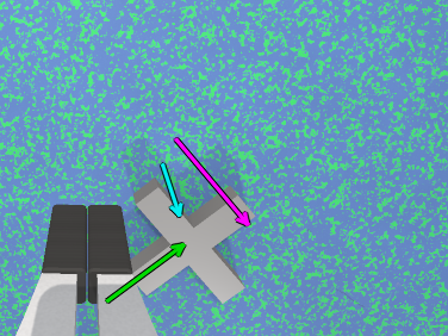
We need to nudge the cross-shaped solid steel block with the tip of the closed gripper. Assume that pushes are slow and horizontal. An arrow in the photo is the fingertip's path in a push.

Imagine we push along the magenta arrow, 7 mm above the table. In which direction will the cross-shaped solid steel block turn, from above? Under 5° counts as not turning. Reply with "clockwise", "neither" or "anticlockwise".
clockwise
